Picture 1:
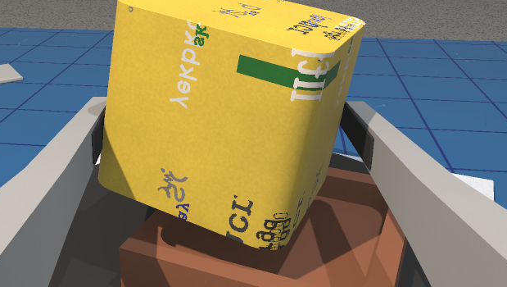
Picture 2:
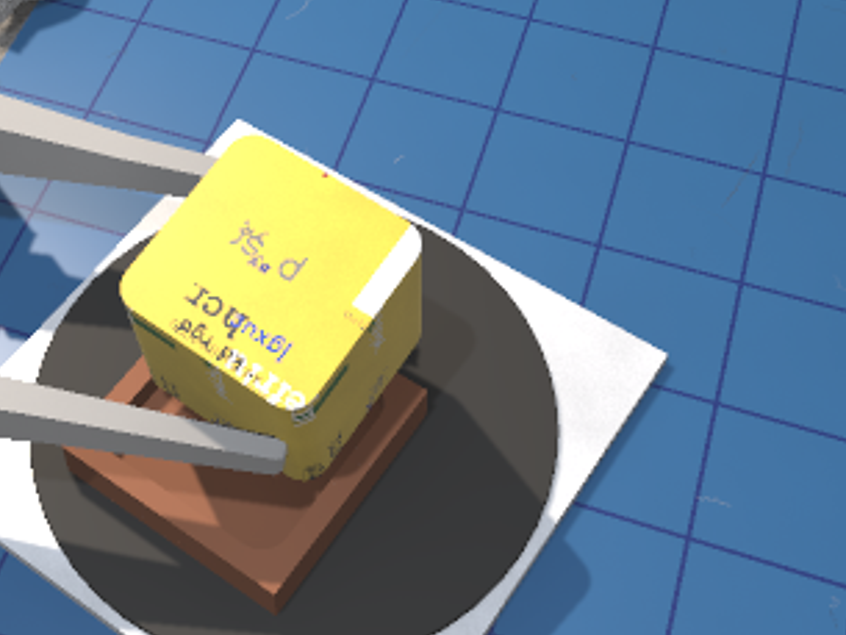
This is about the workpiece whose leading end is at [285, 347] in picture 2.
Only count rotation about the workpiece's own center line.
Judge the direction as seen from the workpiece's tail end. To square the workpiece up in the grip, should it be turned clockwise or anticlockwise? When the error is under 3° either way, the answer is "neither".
Anticlockwise
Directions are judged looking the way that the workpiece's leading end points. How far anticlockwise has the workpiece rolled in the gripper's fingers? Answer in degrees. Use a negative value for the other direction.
-24
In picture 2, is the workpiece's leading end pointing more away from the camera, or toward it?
Away
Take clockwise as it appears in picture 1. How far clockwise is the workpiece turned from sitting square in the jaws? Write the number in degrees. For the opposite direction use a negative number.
24
